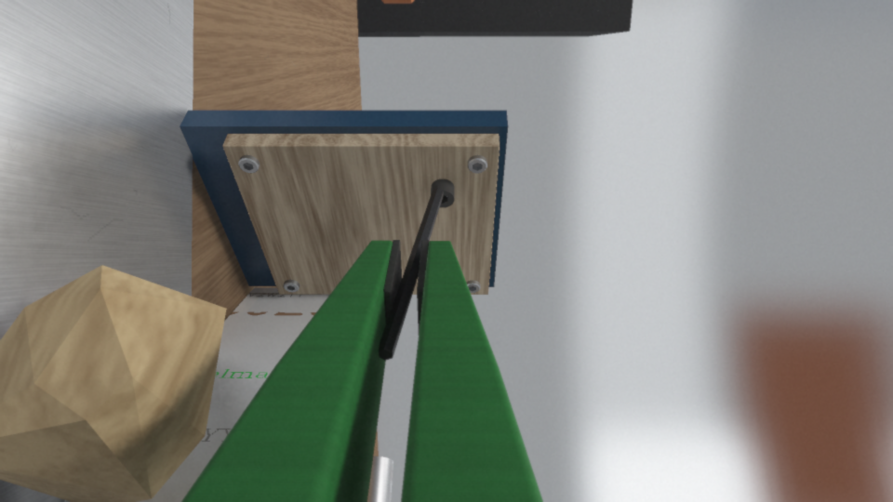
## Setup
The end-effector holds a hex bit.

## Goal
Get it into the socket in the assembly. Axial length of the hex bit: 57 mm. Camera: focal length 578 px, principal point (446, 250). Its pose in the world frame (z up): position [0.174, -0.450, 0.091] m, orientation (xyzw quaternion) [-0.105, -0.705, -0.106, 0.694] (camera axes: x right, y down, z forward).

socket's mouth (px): (442, 199)
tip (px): (438, 192)
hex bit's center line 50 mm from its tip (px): (393, 328)
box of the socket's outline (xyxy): [437, 195, 447, 203]
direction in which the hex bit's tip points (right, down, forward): [0.15, -0.57, 0.81]
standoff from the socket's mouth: 7.1 mm
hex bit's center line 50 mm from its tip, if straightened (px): (432, 372)
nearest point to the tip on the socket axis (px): (441, 218)
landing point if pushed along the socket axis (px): (438, 173)
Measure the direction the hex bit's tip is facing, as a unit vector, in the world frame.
[-0.94, -0.31, 0.13]
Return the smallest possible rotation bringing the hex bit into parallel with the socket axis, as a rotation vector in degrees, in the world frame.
[4, -7, 14]
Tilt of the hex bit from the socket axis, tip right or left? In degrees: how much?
right, 8°
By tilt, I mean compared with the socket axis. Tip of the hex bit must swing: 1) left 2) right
1
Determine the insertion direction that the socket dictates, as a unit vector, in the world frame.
[-0.85, -0.53, 0.00]
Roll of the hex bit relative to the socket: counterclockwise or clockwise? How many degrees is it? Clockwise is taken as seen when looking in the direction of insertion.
Unclear from this view: somewhere between 5° clockwise and 24° counterclockwise. I'd look again from closer, or from another side.
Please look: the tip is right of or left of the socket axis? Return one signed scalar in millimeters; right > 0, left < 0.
-1.2
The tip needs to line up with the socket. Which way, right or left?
right
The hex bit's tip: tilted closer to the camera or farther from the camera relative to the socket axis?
farther
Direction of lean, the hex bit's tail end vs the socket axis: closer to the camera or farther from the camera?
closer
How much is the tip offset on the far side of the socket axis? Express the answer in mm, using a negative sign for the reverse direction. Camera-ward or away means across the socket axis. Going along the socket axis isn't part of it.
-9.3
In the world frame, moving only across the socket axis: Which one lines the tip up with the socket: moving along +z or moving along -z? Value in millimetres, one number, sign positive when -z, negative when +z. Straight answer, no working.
-0.8
